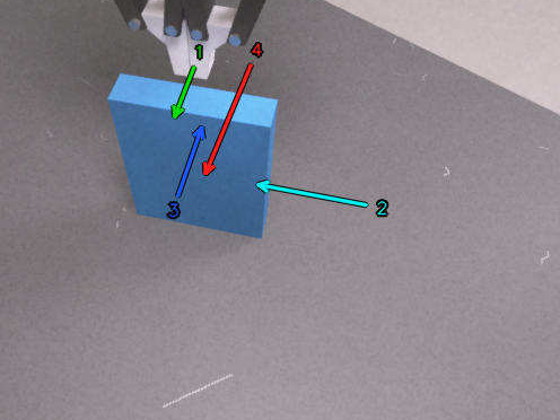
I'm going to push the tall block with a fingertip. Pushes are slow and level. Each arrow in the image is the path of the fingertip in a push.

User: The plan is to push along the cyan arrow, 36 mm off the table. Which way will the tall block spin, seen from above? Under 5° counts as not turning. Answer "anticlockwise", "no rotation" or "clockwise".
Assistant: no rotation
